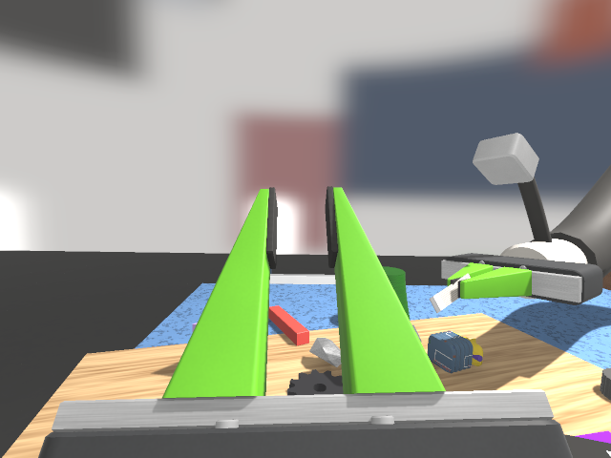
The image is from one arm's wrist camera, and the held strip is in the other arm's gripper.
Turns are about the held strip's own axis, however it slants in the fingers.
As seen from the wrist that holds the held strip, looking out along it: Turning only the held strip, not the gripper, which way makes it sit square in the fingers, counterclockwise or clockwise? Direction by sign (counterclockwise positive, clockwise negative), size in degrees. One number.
22

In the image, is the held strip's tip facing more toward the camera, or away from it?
toward

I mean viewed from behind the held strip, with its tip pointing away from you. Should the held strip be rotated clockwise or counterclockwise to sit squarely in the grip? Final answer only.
counterclockwise
